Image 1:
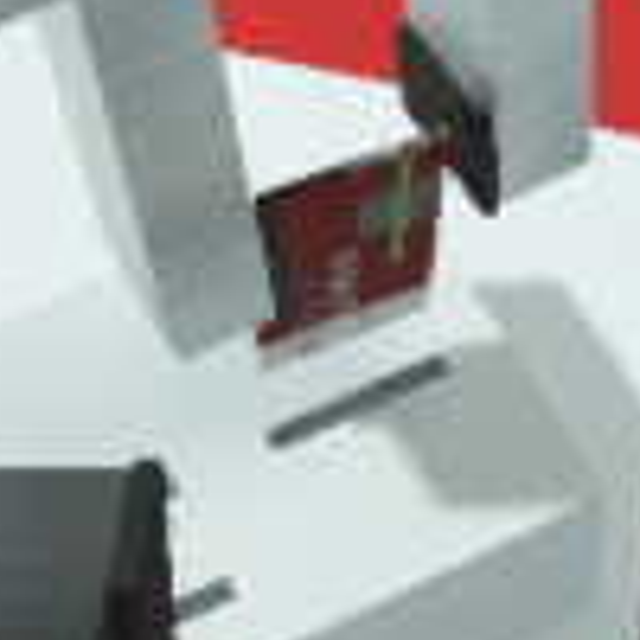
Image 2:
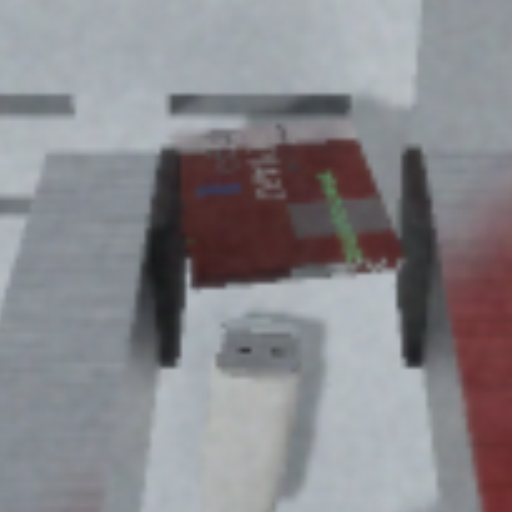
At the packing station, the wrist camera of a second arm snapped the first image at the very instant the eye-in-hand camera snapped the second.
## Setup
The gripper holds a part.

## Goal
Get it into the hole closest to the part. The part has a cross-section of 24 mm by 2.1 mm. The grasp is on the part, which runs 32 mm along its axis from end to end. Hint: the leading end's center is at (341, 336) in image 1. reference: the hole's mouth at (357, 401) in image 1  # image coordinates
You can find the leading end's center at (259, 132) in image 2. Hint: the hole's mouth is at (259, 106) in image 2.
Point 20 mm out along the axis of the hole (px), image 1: (350, 313)
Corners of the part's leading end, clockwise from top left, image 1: (251, 363), (420, 297), (428, 309), (259, 375)
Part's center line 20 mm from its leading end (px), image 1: (349, 232)
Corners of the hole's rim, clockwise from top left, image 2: (167, 95), (350, 95), (349, 117), (168, 117)
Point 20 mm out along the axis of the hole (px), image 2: (263, 182)
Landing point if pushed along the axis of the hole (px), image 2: (257, 89)
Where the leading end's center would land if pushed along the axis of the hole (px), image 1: (345, 387)
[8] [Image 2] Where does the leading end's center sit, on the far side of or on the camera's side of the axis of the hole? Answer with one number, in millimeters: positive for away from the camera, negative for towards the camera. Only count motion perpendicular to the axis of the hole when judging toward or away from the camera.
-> -3
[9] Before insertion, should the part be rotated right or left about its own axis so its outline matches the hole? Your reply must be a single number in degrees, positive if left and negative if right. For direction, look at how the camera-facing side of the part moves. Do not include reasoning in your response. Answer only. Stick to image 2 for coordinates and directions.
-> -1
